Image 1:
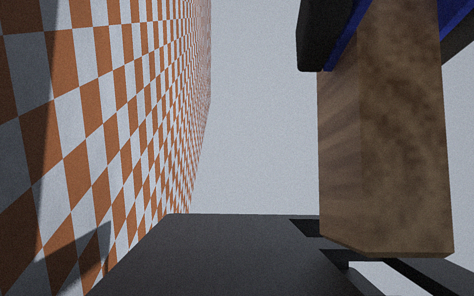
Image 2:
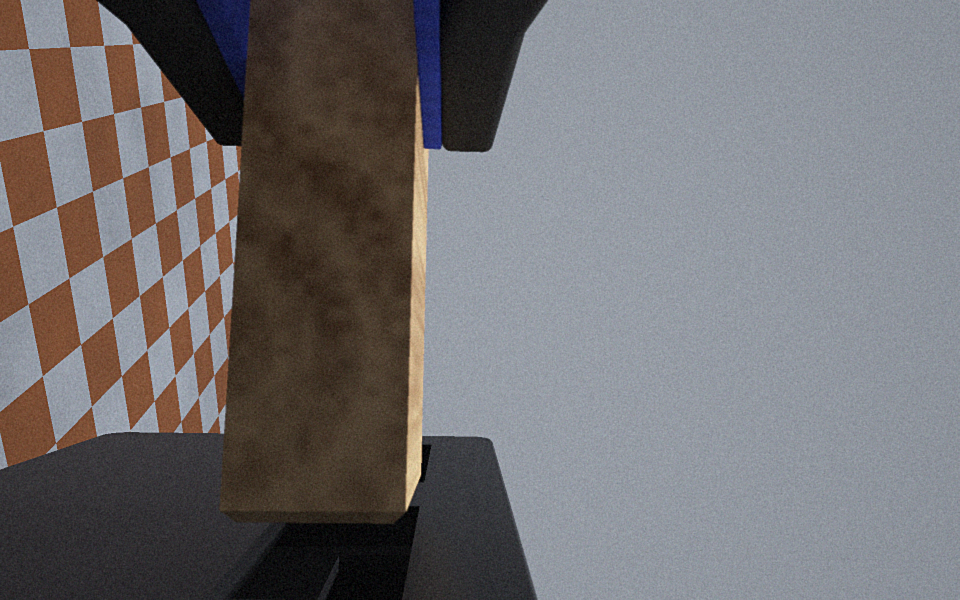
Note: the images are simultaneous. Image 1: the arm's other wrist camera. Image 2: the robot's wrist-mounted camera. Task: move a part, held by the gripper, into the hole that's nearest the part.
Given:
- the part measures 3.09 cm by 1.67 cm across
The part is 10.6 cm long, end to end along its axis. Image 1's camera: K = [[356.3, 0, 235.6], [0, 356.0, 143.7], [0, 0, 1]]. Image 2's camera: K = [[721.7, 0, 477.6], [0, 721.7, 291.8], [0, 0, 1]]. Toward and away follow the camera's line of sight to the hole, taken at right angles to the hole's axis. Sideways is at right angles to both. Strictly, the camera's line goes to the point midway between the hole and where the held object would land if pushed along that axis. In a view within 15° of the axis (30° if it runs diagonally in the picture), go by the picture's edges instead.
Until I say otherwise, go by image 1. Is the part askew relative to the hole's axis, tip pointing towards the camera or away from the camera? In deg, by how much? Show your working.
Tip at (374,246)
50 mm back along its center line: (366,36)
If it were straight, that would be at (375,27)
The difference has a component of 6.9 px away from the camera
At about 1.39 px/mm, that's 6.9 / 1.39 = 5.0 mm
Its back end leans asin(5.0 / 50) = 6° that way, so its tip points towards the camera
=> 6° towards

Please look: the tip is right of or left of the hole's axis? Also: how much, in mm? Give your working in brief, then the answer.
Tip at (374,246), hole at (375,267)
Gap along the axis ≈ 4.3 mm
Pushed straight in, it lands at (374,266)
Its miss has a component of 0.9 px left
Scale that way ≈ 4.85 px/mm
Offset = 0.9 / 4.85 = 0.2 mm
=> 0.2 mm left

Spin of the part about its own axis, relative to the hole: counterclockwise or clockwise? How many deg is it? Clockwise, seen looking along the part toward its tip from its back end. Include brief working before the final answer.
Across its tip, its midline runs from (343,246) to (406,247)
Matched to the hole, that would run from (343,246) to (406,247)
So it's rolled about 0°
=> 0°

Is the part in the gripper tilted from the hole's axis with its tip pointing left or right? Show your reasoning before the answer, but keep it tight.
Tip at (374,246)
50 mm back along its center line: (366,36)
If it were straight, that would be at (375,27)
The difference has a component of 10.0 px left
At about 4.53 px/mm, that's 10.0 / 4.53 = 2.2 mm
Its back end leans asin(2.2 / 50) = 3° that way, so its tip points right
=> right

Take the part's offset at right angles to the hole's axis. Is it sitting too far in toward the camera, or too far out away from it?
Too far out away from it

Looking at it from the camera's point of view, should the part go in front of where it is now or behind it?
front
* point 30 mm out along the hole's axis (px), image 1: (376,132)
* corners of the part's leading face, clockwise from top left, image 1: (325,238), (378,239), (444,258), (368,257)
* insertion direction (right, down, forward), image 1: [-0.02, 1.00, -0.03]
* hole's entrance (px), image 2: (333,543)
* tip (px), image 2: (339,500)
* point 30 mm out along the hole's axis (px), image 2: (340,268)
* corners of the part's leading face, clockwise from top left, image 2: (235,522), (301,483), (411,484), (393,523)
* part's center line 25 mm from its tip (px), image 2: (347,278)
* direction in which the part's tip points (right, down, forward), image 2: [-0.01, 0.99, -0.14]
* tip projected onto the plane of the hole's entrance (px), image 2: (338,539)

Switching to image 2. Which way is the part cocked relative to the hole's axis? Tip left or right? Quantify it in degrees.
1° left
